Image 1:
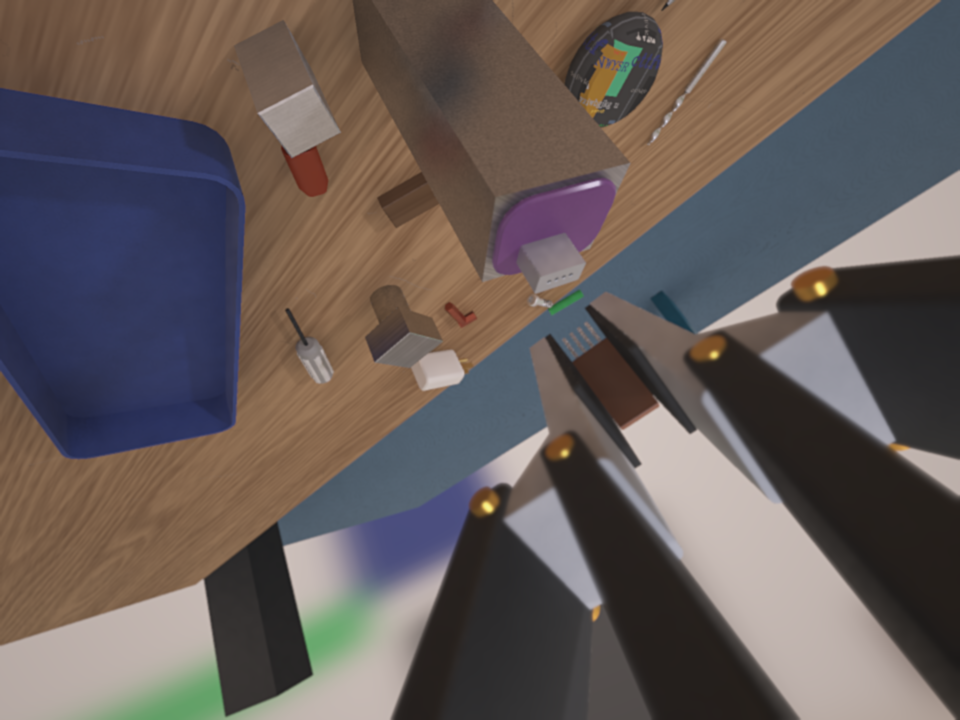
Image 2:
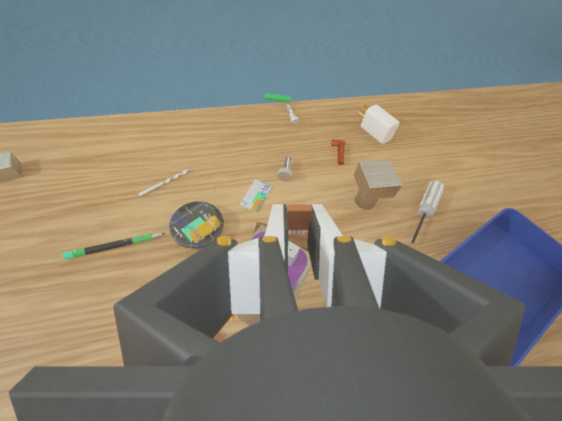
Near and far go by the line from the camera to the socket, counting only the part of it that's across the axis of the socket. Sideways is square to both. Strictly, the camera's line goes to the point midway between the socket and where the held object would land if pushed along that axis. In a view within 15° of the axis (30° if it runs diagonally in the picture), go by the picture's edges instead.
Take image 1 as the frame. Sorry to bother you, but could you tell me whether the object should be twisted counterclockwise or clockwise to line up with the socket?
Clockwise
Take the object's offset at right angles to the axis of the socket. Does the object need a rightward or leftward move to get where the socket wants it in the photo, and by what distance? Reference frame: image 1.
Rightward, 4.5 mm
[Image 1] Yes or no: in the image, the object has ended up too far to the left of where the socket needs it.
Yes
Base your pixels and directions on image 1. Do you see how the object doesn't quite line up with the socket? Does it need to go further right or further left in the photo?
It needs to go further right.
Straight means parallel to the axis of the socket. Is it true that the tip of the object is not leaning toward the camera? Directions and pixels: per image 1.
Yes
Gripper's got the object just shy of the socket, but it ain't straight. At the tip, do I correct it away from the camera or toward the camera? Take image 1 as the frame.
Toward
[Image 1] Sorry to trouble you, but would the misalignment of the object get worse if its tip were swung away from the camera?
Yes
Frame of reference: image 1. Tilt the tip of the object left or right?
Right
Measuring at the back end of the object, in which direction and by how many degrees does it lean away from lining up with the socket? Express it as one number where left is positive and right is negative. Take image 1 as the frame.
-5°
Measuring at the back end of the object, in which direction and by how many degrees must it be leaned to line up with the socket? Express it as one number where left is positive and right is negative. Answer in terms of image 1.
+5°
